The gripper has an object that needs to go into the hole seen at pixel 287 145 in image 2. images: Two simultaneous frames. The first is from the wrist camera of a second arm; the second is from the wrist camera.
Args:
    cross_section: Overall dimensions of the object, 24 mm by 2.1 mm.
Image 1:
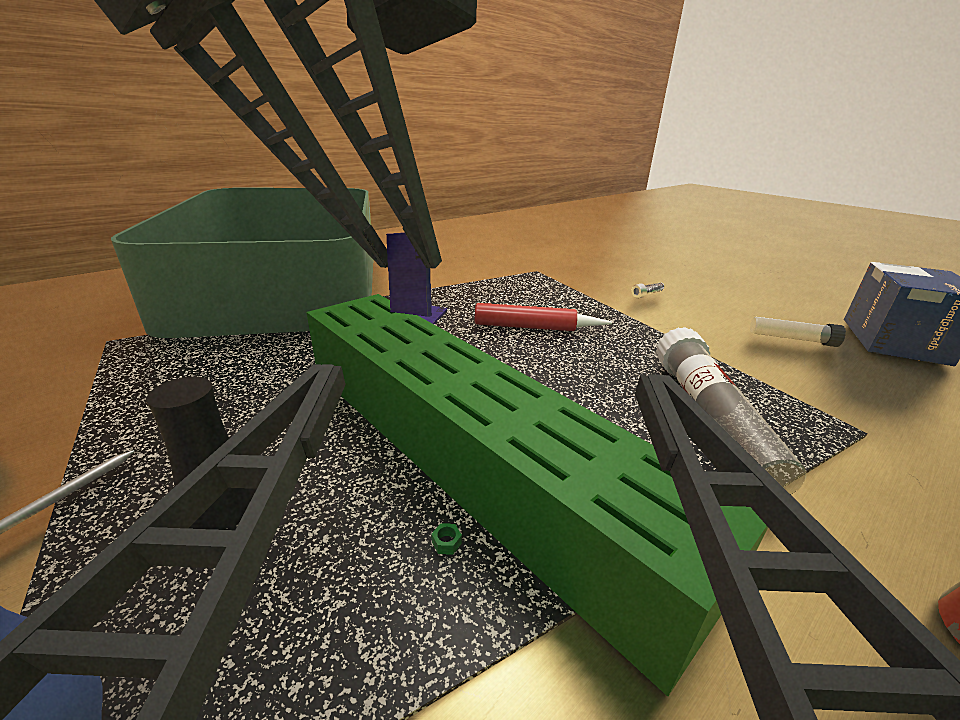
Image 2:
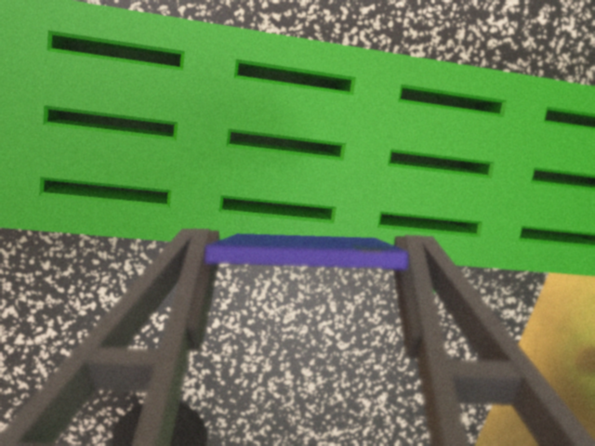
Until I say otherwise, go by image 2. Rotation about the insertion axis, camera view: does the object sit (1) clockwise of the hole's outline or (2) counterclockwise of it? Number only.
2
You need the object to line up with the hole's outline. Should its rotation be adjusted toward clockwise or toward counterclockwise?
It should be adjusted toward clockwise.
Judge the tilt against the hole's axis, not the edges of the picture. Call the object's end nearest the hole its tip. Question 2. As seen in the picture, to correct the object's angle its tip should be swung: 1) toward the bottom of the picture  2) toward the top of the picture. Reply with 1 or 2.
2
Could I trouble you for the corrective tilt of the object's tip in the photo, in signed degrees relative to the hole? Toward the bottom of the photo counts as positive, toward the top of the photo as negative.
-11°
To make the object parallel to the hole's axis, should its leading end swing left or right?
Left
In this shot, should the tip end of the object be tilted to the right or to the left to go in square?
It should be tilted to the left.
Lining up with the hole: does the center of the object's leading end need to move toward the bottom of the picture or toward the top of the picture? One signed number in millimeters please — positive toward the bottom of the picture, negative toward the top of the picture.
-14.3
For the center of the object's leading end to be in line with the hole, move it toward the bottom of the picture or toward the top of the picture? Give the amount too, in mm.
14.3 mm up
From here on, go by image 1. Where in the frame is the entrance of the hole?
(439,361)
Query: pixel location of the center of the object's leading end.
(410,314)
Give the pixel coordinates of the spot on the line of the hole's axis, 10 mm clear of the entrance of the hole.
(438,341)
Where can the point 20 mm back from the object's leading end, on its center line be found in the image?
(408,263)
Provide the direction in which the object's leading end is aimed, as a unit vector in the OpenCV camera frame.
[0.01, 0.97, 0.23]
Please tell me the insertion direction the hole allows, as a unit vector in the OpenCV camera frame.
[-0.03, 0.87, 0.49]
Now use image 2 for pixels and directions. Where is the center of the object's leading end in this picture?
(306,241)
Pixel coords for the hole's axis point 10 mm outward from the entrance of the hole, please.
(296,149)
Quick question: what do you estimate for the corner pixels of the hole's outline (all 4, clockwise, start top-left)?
(231,131), (342,145), (341,157), (229,144)
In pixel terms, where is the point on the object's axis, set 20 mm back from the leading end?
(306,250)
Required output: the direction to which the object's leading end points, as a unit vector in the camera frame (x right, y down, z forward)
[0.02, -0.02, 1.00]
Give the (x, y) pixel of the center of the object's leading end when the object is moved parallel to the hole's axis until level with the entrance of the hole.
(279,210)
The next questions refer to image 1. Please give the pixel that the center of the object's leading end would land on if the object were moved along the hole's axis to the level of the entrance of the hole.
(413,371)
